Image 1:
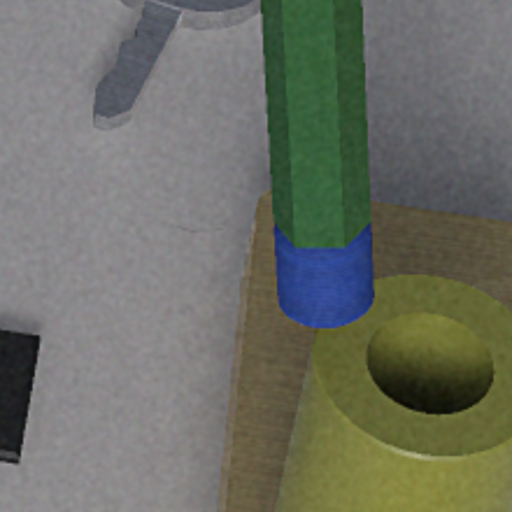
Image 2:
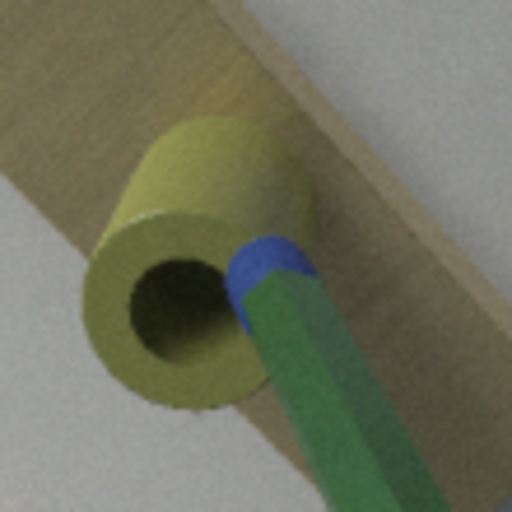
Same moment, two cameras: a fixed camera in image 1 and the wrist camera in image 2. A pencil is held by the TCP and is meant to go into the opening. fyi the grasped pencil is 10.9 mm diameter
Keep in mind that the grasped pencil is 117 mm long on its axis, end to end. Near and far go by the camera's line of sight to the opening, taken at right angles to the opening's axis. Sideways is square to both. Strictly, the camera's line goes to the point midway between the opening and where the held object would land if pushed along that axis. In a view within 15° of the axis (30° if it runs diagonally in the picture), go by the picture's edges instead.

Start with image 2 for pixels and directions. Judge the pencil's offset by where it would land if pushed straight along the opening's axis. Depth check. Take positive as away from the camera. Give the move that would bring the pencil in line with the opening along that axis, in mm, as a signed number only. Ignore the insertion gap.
+10
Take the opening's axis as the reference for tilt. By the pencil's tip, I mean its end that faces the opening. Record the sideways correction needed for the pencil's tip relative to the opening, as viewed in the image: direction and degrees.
Right, 13.9°
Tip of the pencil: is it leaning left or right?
Left.
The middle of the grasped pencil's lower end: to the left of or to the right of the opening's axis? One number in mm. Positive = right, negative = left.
8
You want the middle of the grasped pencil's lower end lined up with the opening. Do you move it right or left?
Left
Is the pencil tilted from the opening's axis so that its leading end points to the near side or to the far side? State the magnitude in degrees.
Far side, 5.3°
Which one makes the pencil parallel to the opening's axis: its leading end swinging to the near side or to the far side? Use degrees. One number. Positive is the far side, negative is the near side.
-5.3
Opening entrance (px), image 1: [430, 363]
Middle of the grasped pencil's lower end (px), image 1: [326, 303]
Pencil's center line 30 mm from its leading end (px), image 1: [315, 87]
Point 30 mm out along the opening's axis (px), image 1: [475, 186]
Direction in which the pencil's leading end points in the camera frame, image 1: [0.05, 0.85, 0.52]
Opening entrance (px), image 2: [186, 313]
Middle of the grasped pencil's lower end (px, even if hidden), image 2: [268, 276]
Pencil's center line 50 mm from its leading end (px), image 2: [351, 439]
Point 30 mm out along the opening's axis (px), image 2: [152, 408]
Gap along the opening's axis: 5 mm
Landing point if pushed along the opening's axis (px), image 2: [272, 263]
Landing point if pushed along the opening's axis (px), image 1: [320, 330]
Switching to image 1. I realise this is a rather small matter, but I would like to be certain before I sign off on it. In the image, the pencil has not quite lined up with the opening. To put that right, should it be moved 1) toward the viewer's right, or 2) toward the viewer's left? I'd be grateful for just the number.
1
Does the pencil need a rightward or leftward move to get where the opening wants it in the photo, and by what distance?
Rightward, 13 mm
